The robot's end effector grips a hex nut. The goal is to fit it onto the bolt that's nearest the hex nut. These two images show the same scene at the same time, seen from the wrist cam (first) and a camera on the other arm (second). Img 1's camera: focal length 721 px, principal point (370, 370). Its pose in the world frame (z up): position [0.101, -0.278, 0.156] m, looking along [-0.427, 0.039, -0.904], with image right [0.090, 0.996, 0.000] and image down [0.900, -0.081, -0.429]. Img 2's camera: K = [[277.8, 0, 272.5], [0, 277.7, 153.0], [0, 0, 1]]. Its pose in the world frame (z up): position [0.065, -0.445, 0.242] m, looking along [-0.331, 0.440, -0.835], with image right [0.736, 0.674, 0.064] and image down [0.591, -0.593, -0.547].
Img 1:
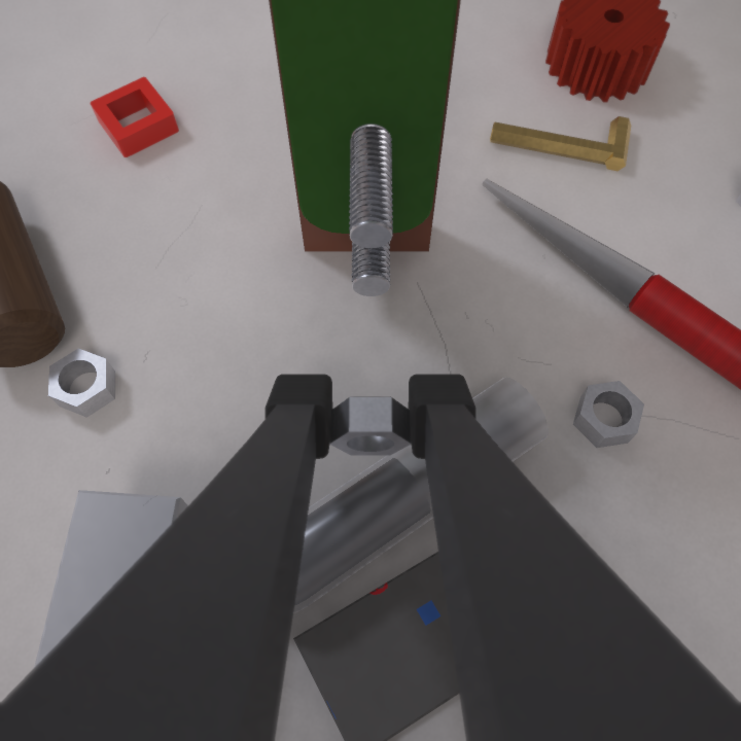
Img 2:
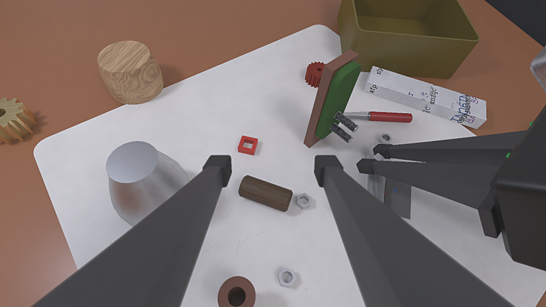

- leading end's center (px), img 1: (370, 409)
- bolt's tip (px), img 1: (370, 287)
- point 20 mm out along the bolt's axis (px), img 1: (371, 377)
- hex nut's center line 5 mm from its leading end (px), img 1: (370, 434)
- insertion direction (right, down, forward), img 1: [0.00, -0.90, 0.43]
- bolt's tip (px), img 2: (350, 140)
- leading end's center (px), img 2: (373, 158)
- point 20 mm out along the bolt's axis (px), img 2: (367, 154)
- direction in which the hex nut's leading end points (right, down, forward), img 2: [-0.67, -0.64, 0.37]
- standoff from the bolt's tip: 26.4 mm
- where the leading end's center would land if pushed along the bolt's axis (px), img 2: (350, 140)
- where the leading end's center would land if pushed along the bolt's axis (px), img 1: (370, 287)
